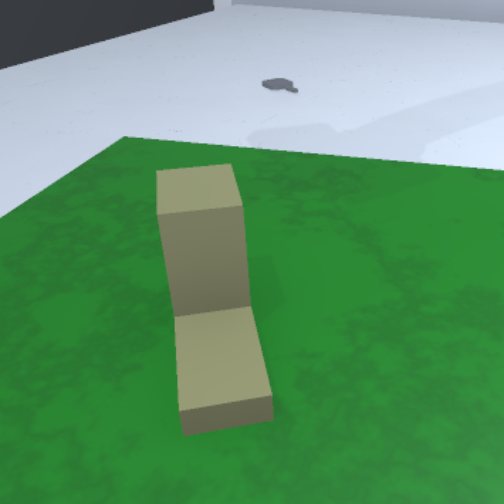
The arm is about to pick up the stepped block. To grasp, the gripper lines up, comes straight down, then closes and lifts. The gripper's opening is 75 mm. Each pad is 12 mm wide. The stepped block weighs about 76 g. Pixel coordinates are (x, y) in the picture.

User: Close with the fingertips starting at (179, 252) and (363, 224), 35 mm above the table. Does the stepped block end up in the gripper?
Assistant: No
